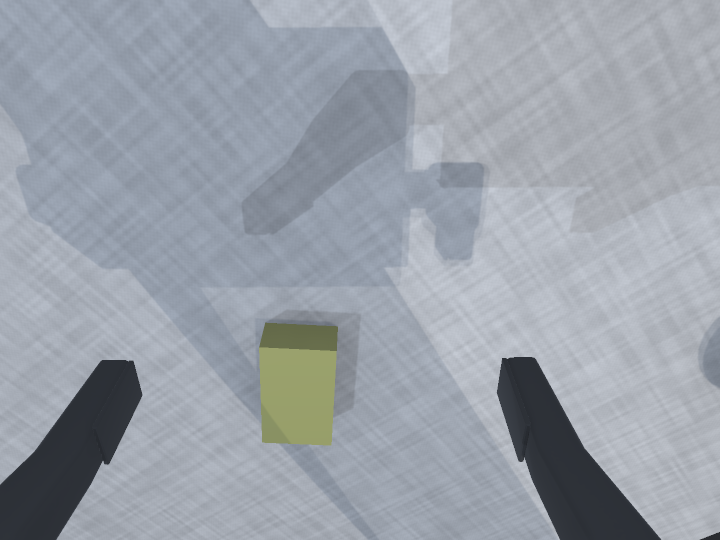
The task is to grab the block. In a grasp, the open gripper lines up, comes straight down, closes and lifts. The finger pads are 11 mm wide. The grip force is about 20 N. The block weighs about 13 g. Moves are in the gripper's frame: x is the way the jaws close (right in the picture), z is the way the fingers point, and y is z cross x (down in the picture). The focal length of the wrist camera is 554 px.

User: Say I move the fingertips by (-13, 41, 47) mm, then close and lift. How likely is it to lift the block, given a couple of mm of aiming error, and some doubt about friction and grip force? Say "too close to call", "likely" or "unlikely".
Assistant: likely
